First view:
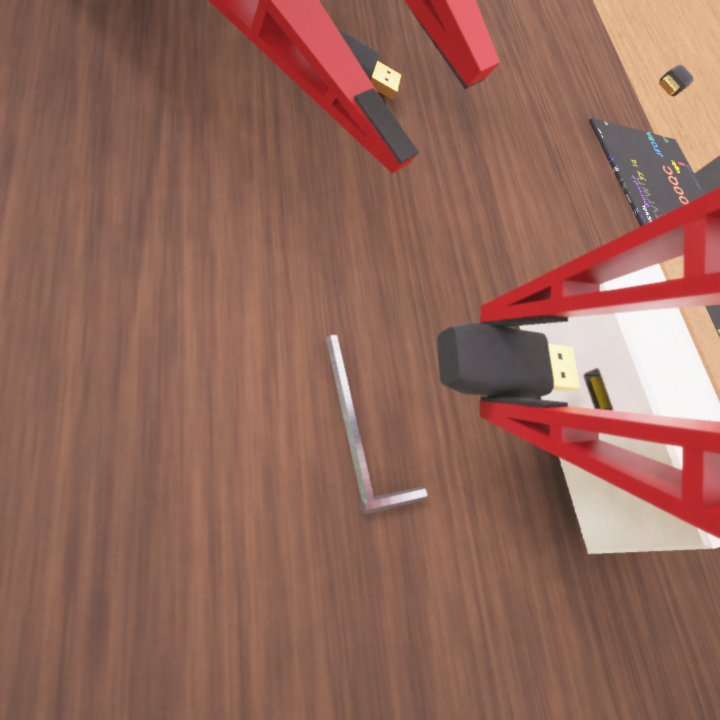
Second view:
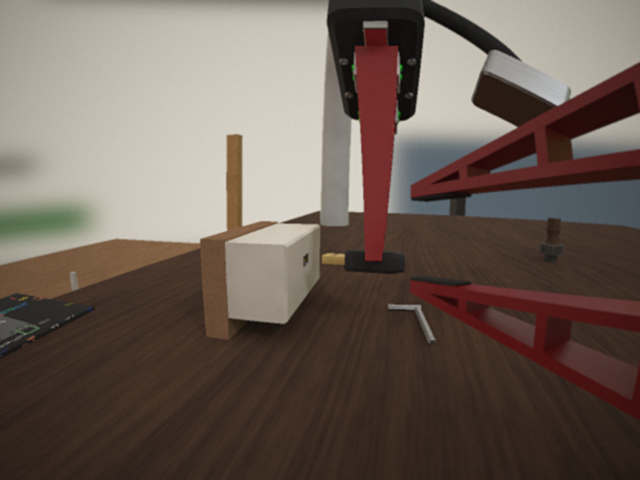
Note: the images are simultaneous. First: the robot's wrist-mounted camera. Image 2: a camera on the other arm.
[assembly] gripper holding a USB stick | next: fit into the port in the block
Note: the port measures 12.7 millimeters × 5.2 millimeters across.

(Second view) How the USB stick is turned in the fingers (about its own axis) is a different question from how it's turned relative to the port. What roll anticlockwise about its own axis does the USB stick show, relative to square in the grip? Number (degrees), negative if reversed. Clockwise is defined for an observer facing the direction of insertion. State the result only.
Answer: 16
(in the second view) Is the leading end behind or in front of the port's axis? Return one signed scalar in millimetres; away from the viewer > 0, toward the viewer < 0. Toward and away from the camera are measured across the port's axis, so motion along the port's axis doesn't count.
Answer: -6
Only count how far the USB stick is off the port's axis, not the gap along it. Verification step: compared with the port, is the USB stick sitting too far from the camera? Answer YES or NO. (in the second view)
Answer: NO
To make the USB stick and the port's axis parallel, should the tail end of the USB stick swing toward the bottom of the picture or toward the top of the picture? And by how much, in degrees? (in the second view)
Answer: Up, 1°
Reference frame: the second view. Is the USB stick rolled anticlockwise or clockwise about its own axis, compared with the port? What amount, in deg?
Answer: Clockwise, 6°
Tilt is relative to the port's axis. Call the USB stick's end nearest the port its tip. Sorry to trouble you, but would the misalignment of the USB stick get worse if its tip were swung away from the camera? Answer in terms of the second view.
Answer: Yes
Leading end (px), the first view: [570, 369]
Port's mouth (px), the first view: [597, 391]
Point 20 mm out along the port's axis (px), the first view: [547, 393]
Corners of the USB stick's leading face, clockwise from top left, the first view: [560, 351], [573, 346], [580, 388], [567, 392]
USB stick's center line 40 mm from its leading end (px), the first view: [451, 356]
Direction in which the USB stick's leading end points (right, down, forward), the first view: [0.91, 0.09, 0.40]
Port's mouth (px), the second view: [305, 259]
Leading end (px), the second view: [324, 258]
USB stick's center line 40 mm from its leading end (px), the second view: [402, 262]
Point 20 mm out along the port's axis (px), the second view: [342, 261]
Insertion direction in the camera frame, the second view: [-0.98, -0.04, 0.17]
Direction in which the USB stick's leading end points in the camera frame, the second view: [-0.96, -0.05, 0.26]
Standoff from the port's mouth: 11 mm
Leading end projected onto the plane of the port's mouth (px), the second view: [303, 257]
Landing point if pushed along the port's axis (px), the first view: [598, 369]
